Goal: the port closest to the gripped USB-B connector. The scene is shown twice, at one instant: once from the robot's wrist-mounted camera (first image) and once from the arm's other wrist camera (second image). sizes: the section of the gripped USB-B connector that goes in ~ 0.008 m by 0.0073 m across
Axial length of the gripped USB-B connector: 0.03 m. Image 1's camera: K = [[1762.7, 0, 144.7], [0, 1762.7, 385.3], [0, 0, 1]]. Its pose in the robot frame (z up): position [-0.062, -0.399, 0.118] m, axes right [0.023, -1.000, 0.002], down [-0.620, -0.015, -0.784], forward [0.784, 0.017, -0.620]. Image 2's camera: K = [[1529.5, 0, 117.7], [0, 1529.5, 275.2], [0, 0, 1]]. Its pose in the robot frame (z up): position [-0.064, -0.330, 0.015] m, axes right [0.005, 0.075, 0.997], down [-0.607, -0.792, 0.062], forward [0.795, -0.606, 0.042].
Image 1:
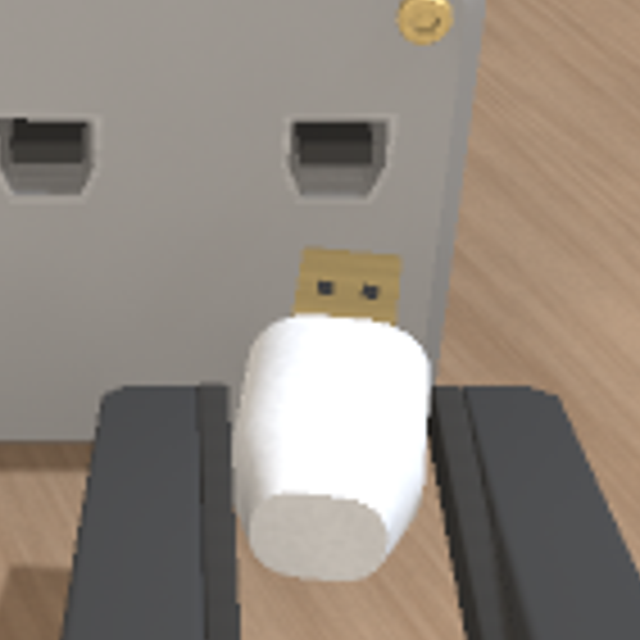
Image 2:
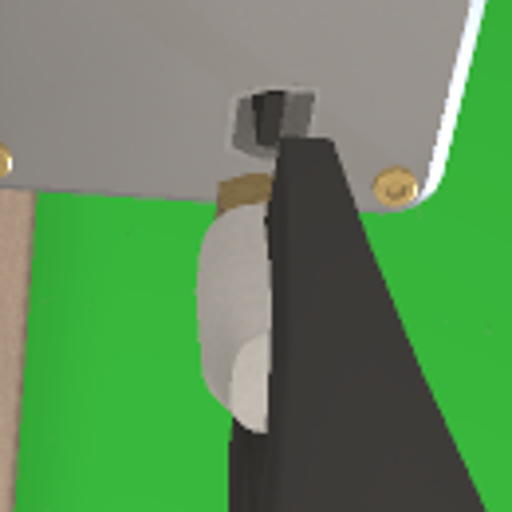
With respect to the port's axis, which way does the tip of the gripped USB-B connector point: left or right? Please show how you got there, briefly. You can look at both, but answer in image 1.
Tip at (349, 286)
30 mm back along its center line: (318, 533)
If it were straight, that would be at (386, 535)
The difference has a component of 67.0 px left
At about 14.48 px/mm, that's 67.0 / 14.48 = 4.6 mm
Its back end leans asin(4.6 / 30) = 9° that way, so its tip points right
=> right

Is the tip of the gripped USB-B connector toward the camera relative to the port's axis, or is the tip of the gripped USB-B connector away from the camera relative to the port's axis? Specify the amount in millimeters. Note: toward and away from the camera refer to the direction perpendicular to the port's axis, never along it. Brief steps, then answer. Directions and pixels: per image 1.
Image 1: tip at (349, 286), port at (337, 159)
Image 2: tip at (253, 209), port at (272, 125)
Let g be the gap along the axis, d the offset away from image 1's camera, and s the offset to the right in image 1
s ≈ -0.6 mm
In image 1 it looks 10.5 mm out along the axis: 0.52 g + 0.85 d = 10.5
In image 2 it looks -2.9 mm across the axis (right is positive): -1.0 d - 0.05 s = -2.9
Solving: g = 15.4 mm, d = 2.9 mm
=> 2.9 mm away

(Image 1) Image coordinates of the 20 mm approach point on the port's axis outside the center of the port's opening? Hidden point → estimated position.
(357, 289)

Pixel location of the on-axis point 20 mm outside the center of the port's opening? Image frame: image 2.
(287, 241)

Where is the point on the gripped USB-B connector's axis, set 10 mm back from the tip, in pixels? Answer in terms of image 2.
(261, 259)

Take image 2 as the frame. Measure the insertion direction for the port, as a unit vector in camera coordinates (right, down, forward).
[0.01, -0.62, 0.78]

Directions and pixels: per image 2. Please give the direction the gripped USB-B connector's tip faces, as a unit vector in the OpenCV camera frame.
[0.00, -0.49, 0.87]

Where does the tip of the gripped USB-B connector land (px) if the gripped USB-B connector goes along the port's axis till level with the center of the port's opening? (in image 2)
(244, 123)

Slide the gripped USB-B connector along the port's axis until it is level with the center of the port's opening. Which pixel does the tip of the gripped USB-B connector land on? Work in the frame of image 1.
(334, 187)
